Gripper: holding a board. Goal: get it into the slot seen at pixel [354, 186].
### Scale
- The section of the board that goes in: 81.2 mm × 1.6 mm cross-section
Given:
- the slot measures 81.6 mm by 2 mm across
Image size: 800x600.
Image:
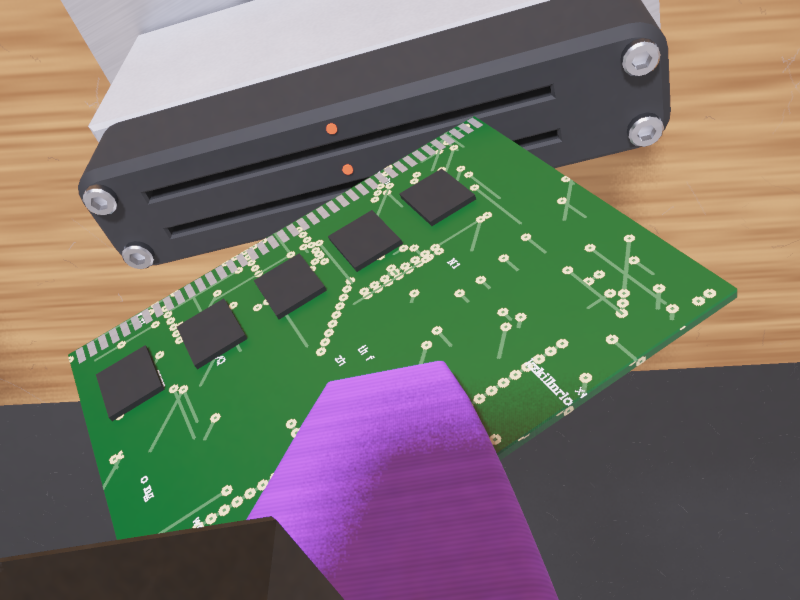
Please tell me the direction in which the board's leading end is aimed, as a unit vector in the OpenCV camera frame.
[-0.47, -0.52, 0.71]

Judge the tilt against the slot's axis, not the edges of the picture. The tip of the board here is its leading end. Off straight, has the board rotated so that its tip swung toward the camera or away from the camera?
Away from the camera

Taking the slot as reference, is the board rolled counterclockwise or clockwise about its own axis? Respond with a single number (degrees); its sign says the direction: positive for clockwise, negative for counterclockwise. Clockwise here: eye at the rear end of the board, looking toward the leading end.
-1

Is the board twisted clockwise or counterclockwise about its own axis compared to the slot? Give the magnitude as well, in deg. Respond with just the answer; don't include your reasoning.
Counterclockwise, 1 degree

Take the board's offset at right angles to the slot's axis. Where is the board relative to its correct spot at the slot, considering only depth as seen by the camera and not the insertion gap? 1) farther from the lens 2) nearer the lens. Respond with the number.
2

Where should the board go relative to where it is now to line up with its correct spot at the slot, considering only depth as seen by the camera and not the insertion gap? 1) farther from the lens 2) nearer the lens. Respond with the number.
1

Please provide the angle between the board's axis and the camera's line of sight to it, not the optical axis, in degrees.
35 degrees

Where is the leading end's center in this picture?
(283, 231)

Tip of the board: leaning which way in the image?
Left

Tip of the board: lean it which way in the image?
Right

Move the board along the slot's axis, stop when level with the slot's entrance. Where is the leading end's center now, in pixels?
(293, 164)

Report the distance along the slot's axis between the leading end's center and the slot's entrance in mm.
21 mm
